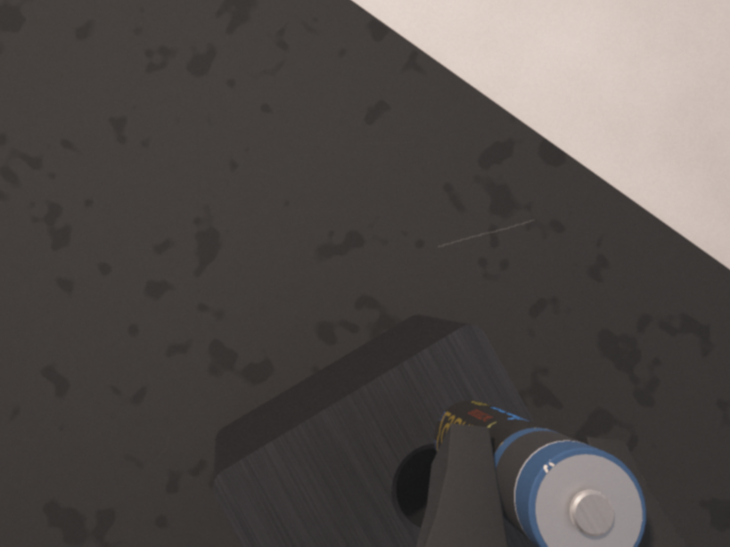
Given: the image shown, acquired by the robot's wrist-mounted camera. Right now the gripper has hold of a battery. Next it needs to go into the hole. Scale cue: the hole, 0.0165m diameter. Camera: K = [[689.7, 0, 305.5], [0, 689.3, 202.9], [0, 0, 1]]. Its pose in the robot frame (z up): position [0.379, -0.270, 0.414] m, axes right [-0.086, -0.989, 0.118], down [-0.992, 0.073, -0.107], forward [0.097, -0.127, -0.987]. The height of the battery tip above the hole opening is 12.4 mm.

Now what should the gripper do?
Tilt the battery's tail end 4° right and 3° down in the image, pivoting on its tip. Move the battery 3.0 mm left and 13.1 mm down in the image. Then guide it straight in.
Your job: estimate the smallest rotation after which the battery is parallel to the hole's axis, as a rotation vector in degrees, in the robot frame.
[4, -4, 0]
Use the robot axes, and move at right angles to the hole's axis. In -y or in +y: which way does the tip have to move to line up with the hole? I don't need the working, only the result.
+y
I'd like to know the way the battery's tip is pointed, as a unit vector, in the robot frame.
[-0.06, -0.07, -1.00]
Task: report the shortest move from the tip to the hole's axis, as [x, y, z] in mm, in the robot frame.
[-12.8, 4.1, 0.0]
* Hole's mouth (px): (436,491)
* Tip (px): (470,438)
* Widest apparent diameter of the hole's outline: 83 px
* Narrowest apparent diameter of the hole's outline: 77 px
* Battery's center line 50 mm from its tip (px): (589,511)
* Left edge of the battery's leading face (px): (433,439)
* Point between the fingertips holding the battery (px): (523,449)
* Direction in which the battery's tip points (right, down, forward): [-0.05, 0.16, 0.99]
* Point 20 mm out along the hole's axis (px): (471,525)
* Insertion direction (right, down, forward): [-0.12, 0.11, 0.99]
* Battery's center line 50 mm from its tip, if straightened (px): (620,535)
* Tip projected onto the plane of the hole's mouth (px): (449,424)
